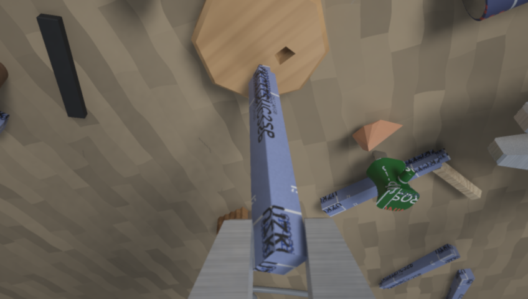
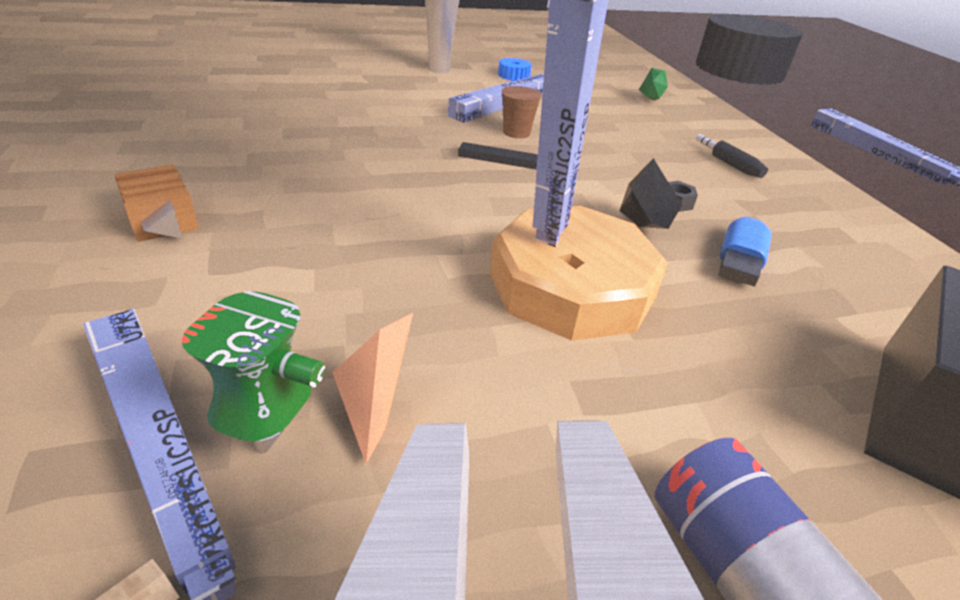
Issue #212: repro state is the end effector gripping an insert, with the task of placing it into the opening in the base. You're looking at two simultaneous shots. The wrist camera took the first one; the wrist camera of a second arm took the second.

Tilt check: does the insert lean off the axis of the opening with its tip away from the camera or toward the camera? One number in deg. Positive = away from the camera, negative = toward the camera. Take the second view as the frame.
2.8
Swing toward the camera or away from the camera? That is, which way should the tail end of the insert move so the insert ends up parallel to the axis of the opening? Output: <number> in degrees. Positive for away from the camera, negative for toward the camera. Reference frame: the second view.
2.8
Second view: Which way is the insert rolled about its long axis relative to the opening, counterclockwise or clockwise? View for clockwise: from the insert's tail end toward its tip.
counterclockwise
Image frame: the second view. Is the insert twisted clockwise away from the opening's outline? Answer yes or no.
No
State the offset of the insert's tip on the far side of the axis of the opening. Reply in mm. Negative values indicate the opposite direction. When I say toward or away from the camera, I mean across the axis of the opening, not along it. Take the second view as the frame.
8
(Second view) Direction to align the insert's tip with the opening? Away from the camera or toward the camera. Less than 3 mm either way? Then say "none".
toward
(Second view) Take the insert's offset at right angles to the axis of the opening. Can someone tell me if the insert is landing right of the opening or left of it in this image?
It's landing left of it.
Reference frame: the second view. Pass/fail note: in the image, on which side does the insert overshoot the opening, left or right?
Left
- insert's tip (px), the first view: (260, 70)
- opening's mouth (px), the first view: (283, 55)
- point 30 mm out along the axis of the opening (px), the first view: (290, 101)
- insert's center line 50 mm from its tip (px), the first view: (270, 167)
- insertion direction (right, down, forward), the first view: [-0.02, -0.70, 0.71]
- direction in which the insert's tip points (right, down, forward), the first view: [-0.06, -0.74, 0.67]
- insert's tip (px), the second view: (548, 240)
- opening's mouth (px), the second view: (572, 260)
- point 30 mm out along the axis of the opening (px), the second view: (593, 165)
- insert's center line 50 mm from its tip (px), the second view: (569, 73)
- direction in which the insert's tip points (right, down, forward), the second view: [-0.03, 0.75, 0.66]
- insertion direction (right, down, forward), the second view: [-0.08, 0.78, 0.62]
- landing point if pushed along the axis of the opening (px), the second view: (548, 241)
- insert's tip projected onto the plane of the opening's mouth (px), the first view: (260, 70)
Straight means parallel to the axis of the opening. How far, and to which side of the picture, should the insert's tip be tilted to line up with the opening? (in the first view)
2.1° to the right
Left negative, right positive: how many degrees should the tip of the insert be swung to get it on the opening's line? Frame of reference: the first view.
2.1°
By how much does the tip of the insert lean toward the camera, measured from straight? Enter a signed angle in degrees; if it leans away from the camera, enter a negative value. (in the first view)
3.2°
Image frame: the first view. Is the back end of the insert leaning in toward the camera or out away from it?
away
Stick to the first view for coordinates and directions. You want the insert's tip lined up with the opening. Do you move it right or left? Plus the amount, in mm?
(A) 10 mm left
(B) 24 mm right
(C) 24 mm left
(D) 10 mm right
D
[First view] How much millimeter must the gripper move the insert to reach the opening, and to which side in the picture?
10 mm to the right
